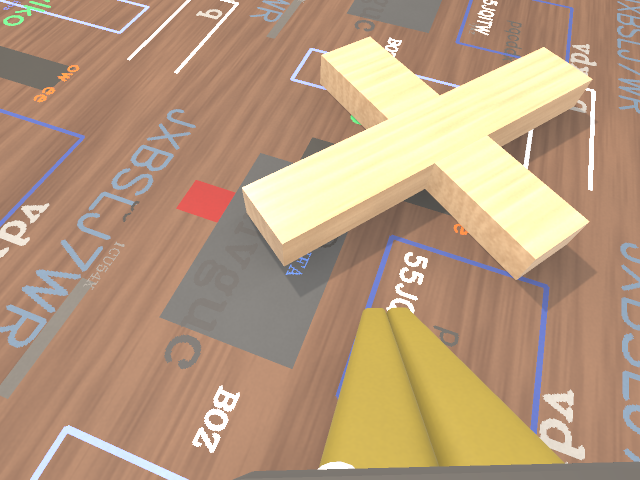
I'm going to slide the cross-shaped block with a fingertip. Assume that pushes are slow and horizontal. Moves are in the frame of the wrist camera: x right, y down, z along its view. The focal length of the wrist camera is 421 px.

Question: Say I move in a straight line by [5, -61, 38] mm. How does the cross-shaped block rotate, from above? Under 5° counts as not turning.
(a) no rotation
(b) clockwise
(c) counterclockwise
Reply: b

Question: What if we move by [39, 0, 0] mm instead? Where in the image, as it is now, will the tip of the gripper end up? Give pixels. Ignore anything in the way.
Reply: [538, 326]

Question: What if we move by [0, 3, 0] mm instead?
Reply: [384, 336]
